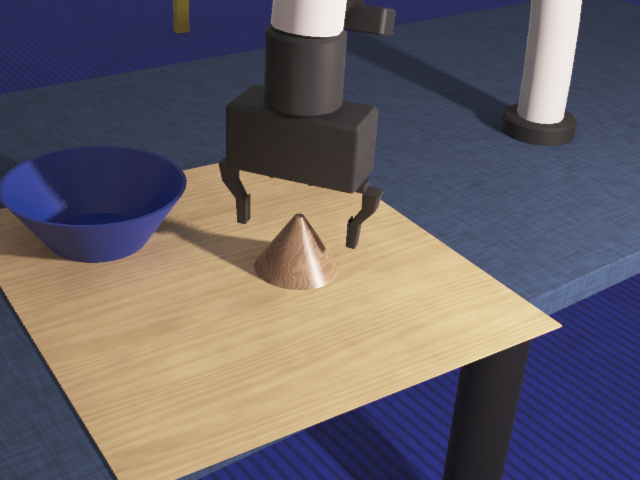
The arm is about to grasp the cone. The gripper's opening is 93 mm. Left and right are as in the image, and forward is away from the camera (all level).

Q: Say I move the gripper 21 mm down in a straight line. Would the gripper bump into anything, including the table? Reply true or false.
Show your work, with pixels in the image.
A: Path of the gripper's tip: [296, 232] to [295, 254]
Height above the table: 34 mm to 13 mm
Nothing is in the way.
Answer: false
